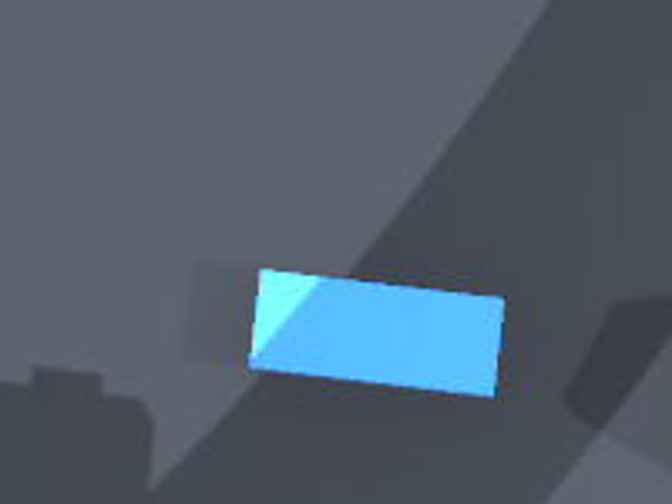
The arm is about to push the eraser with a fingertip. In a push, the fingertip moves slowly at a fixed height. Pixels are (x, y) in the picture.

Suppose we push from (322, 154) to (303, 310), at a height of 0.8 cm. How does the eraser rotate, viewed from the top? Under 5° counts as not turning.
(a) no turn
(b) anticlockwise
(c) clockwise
b
